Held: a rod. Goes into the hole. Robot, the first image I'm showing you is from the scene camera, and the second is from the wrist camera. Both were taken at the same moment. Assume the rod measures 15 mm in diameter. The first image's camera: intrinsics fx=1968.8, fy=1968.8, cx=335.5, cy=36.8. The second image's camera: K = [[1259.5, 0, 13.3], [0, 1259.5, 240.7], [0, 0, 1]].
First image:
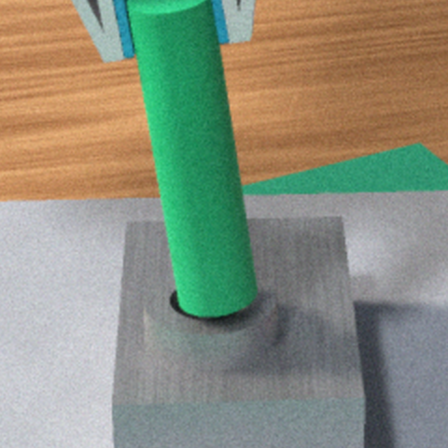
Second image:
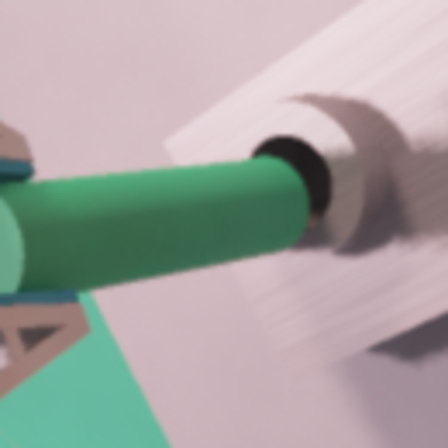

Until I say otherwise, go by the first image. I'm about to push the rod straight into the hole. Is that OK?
No. Swing the rod's back end 7° to the right, pivoting on its tip. Shift the rod 1.6 mm to the left and 3.5 mm further from the camera. Then push it straight in.
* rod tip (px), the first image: [218, 295]
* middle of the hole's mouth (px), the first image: [210, 298]
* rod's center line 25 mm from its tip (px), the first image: [198, 177]
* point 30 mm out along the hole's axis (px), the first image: [206, 158]
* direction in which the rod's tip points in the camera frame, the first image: [0.12, 0.91, 0.39]
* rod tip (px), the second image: [266, 206]
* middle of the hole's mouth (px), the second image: [287, 183]
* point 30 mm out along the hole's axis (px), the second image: [175, 224]
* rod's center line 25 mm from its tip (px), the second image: [165, 221]
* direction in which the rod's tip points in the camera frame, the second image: [0.70, -0.10, 0.70]
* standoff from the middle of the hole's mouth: 2.8 mm
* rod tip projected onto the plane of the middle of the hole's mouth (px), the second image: [275, 202]
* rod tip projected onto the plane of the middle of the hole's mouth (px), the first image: [218, 308]
